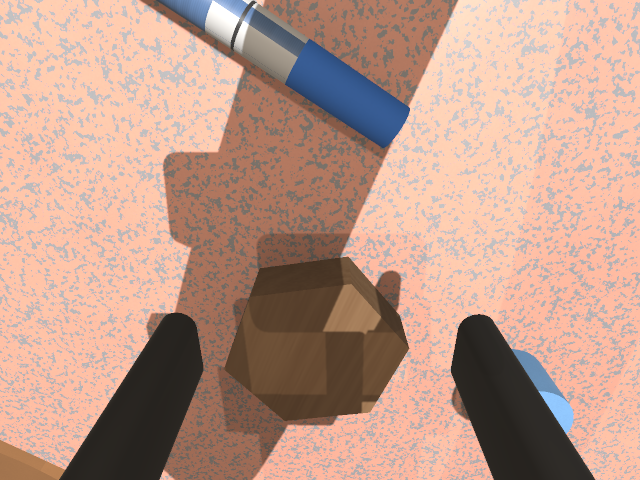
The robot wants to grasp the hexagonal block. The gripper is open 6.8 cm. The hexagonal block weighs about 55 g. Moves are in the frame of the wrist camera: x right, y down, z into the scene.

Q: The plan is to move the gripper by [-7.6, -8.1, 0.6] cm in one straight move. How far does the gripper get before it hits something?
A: All the way

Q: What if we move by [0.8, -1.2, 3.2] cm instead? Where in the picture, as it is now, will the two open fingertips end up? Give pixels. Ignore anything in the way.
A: [252, 286] and [444, 287]

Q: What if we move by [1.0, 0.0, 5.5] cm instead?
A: [267, 307] and [430, 308]

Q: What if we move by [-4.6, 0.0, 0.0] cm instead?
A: [32, 344] and [281, 345]

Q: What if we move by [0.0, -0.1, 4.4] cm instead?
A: [236, 310] and [413, 311]

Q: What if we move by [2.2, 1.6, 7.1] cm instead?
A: [297, 337] and [447, 338]

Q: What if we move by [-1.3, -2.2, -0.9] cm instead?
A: [140, 263] and [413, 264]
